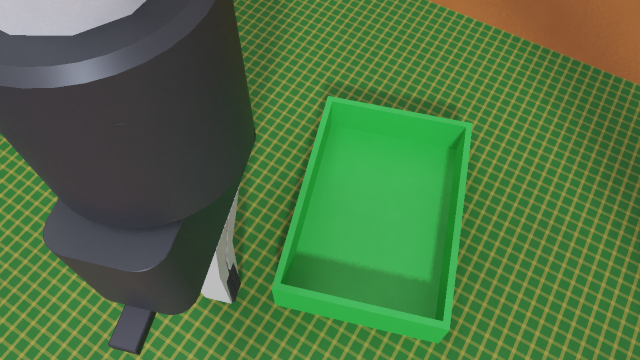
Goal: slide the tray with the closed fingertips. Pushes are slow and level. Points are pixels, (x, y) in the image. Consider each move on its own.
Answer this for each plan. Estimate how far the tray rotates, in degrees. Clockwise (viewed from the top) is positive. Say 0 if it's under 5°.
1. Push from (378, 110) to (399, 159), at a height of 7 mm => 6
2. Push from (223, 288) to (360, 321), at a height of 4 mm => -31
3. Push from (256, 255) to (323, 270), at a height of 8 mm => -16
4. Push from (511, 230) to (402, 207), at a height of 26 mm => 0
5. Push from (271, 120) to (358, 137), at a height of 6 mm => 18
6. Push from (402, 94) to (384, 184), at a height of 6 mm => 0
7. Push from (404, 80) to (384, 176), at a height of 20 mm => 0
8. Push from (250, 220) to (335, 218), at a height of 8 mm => 0
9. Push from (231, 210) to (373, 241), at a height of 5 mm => -15
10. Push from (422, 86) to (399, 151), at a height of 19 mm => 0
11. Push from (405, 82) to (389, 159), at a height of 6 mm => 0
